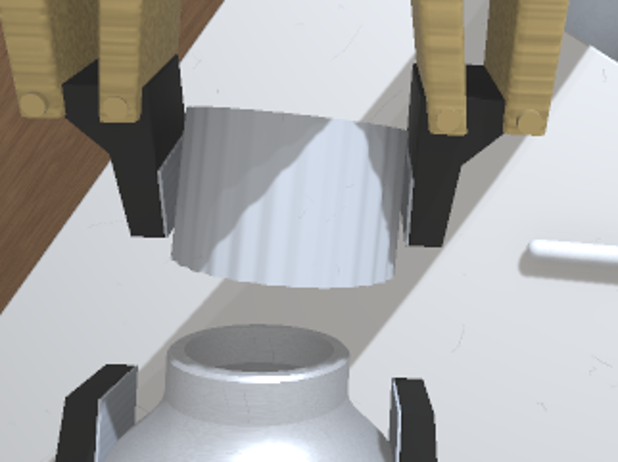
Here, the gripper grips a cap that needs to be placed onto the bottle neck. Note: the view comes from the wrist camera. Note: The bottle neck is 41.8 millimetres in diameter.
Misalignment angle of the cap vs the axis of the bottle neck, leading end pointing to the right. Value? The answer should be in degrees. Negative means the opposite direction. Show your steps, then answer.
Leading end at [284, 262]
30 mm back along its center line: [298, 129]
If it were straight, that would be at [291, 128]
The difference has a component of 6.7 px to the right
At about 4.49 px/mm, that's 6.7 / 4.49 = 1.5 mm
Its back end leans asin(1.5 / 30) = 3° that way, so its leading end points to the left
Final answer: -3
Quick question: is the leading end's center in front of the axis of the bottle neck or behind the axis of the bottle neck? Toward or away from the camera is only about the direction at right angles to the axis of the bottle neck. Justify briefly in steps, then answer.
Leading end at [284, 262], bottle neck at [260, 347]
Gap along the axis ≈ 20.9 mm
Pushed straight on, it lands at [279, 355]
Its miss has a component of 8.6 px toward the viewer
Scale that way ≈ 1.35 px/mm
Offset = 8.6 / 1.35 = 6.4 mm
Final answer: in front
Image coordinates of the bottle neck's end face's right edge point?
[345, 348]
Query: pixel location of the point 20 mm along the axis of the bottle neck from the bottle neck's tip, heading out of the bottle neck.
[264, 261]
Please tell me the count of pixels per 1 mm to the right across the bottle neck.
4.3
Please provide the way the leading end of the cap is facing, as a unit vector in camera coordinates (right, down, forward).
[-0.10, 0.99, 0.00]
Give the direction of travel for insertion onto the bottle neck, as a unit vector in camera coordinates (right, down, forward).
[-0.05, 1.00, -0.01]
